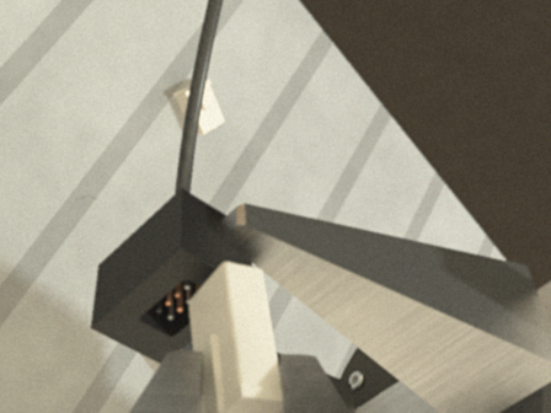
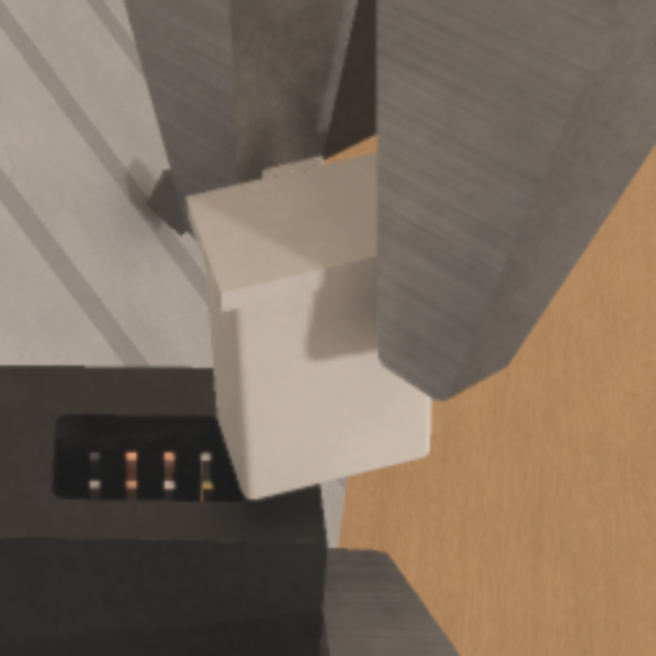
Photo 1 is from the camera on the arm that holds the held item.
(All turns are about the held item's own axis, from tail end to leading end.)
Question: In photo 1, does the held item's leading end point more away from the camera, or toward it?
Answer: away
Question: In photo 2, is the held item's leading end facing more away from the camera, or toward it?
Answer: away
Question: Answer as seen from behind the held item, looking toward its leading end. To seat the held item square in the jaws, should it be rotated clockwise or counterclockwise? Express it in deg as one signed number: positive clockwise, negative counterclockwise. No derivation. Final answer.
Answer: -28
